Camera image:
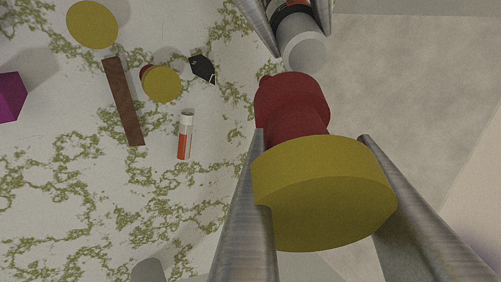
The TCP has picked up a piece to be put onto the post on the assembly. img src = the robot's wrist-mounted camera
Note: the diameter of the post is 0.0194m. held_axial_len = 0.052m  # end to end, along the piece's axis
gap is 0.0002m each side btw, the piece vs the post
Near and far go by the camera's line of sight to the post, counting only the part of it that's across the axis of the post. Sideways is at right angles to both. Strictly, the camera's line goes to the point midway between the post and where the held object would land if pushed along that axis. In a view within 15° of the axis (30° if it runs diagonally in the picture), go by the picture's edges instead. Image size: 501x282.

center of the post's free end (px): (307, 57)
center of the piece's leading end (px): (287, 101)
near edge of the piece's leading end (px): (275, 74)
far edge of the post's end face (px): (312, 73)
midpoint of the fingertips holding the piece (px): (306, 147)
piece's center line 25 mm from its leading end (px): (299, 147)
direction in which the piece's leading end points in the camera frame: [-0.05, -0.71, 0.70]
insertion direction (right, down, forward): [-0.05, -0.68, 0.73]
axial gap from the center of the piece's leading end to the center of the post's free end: 12.6 mm
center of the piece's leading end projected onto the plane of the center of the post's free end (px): (282, 84)
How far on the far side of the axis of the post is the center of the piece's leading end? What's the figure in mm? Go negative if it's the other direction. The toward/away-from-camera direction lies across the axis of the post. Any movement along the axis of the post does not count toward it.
+7.4
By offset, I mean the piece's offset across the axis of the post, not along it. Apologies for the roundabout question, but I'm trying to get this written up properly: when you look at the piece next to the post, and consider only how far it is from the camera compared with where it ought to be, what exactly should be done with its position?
Move it closer to the camera
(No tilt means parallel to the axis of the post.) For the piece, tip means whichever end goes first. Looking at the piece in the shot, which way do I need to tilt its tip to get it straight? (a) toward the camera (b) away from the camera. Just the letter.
b
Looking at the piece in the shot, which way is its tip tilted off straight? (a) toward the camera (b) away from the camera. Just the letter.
a
